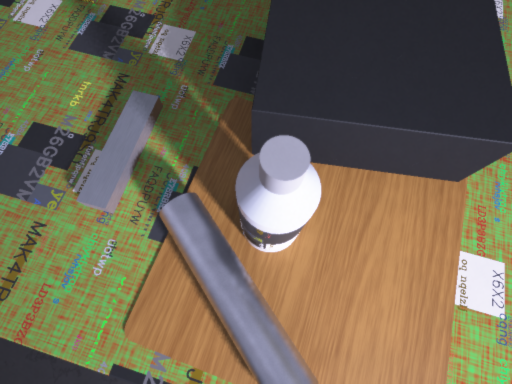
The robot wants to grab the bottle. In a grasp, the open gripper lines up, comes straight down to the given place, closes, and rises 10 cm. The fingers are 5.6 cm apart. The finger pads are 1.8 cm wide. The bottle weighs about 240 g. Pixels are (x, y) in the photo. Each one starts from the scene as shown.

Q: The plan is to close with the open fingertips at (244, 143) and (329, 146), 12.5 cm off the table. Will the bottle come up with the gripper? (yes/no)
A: no

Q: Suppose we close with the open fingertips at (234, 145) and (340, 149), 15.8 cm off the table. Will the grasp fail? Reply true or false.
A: true

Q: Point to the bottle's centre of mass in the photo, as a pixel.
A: (274, 205)
